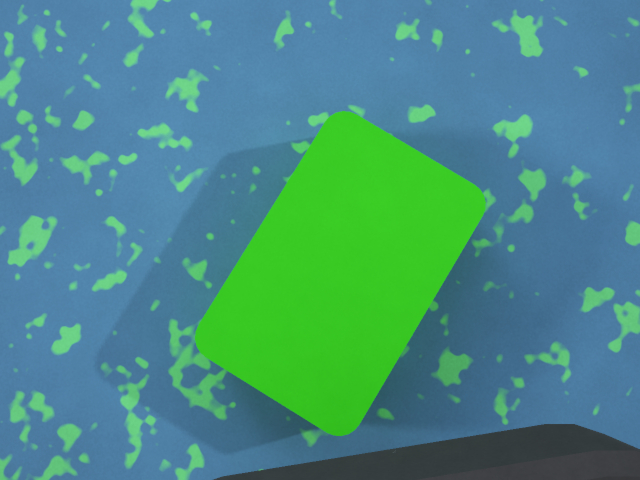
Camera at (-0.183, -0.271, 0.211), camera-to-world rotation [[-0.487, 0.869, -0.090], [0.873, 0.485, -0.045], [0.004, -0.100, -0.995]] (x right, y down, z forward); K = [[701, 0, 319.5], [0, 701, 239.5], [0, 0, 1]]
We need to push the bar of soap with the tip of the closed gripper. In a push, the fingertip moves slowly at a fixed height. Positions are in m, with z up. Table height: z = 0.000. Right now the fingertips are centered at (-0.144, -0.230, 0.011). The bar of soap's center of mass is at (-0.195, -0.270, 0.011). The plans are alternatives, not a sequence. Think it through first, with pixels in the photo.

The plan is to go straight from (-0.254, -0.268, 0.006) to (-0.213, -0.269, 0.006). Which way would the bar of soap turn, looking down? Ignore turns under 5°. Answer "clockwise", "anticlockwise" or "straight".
Center of mass: (340, 272)
Path: (441, 105) to (370, 222)
The line of the push goes through the center of mass.
That leaves almost no lever to turn it.
Answer: straight

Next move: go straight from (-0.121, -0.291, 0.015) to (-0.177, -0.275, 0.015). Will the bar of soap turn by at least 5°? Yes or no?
Center of mass: (340, 272)
Path: (141, 474) to (293, 319)
The line of the push goes through the center of mass.
That leaves almost no lever to turn it.
Answer: No

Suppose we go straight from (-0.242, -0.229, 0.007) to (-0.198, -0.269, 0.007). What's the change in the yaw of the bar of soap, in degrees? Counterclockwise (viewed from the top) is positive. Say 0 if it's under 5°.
Center of mass: (340, 272)
Path: (540, 202) to (348, 269)
The line of the push goes through the center of mass.
The fingertip meets that side 31° from head-on, so it slides along it, and the force ends up right of the center of mass.
That turns it counterclockwise.
Answer: 10

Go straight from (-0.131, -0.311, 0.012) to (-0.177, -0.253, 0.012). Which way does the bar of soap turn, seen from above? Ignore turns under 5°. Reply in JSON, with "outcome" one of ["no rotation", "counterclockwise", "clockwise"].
Center of mass: (340, 272)
Path: (98, 403) to (361, 359)
Looking along the push, its line passes 0.025 m right of the center of mass.
Pushing on the right turns it counterclockwise.
Answer: {"outcome": "counterclockwise"}

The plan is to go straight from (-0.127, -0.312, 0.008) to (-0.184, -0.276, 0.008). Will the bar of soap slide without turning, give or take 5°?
Center of mass: (340, 272)
Path: (95, 411) to (302, 296)
Looking along the push, its line passes 0.001 m right of the center of mass.
That leaves almost no lever to turn it.
Answer: Yes.
